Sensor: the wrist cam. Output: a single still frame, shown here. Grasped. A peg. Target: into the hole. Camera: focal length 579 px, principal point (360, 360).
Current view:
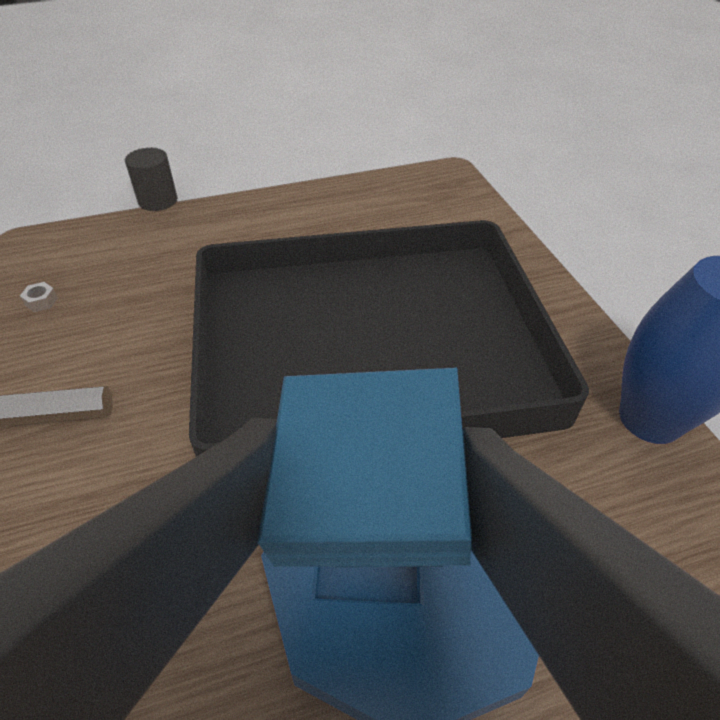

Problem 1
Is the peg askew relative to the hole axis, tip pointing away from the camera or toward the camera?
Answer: away

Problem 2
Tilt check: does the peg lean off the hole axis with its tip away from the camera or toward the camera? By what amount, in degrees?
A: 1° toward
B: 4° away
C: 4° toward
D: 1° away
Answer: B

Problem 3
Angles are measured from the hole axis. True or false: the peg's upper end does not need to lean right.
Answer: false

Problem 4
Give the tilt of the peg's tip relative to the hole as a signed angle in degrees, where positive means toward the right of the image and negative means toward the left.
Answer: +8°

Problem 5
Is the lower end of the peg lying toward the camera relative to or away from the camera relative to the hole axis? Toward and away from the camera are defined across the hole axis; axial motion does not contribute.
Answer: away
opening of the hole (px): (368, 566)
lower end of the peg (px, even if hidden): (387, 534)
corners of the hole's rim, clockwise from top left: (320, 533), (419, 538), (420, 602), (314, 597)
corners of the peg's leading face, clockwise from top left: (340, 508), (435, 506), (438, 564), (336, 564)
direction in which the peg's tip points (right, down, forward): [0.14, 0.63, 0.76]
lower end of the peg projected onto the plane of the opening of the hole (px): (384, 561)
